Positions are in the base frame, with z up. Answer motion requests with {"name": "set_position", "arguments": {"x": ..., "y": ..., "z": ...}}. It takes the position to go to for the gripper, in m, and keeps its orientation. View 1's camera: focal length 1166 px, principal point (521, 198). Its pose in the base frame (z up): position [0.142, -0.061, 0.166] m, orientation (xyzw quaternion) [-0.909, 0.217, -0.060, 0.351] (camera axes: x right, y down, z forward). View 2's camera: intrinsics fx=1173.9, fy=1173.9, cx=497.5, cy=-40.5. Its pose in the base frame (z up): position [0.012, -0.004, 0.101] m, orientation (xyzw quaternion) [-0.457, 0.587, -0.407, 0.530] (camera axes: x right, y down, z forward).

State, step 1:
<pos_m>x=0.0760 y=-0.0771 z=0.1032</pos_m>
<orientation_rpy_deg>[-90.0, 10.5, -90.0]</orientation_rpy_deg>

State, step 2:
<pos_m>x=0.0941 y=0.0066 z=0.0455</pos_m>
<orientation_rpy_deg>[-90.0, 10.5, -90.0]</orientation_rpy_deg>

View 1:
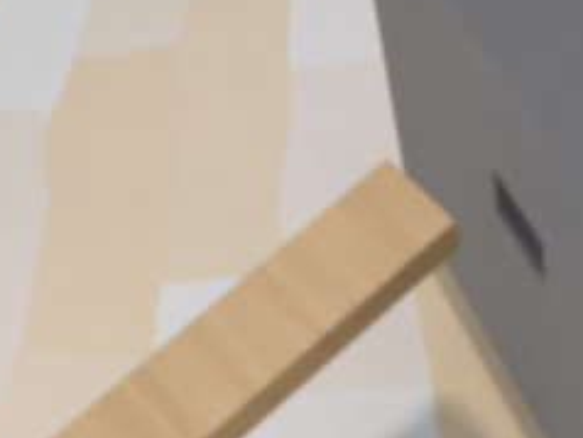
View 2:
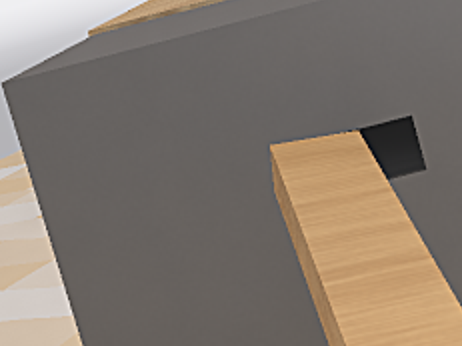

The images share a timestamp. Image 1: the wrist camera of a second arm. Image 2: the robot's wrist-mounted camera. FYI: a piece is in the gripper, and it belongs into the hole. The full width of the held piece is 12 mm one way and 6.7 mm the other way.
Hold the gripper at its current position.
{"name": "set_position", "arguments": {"x": 0.0941, "y": 0.0066, "z": 0.0455}}

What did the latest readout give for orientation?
[-90.0, 10.5, -90.0]

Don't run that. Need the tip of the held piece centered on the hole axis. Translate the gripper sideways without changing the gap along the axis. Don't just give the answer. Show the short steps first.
Now at x=0.0941 y=0.0066 z=0.0455
Move by x=0.0000 y=-0.0062 z=-0.0034
x: 0.0941 + 0.0000 = 0.0941
y: 0.0066 - 0.0062 = 0.0004
z: 0.0455 - 0.0034 = 0.0421
Answer: {"name": "set_position", "arguments": {"x": 0.0941, "y": 0.0004, "z": 0.0421}}

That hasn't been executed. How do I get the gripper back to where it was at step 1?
{"name": "set_position", "arguments": {"x": 0.0760, "y": -0.0771, "z": 0.1032}}
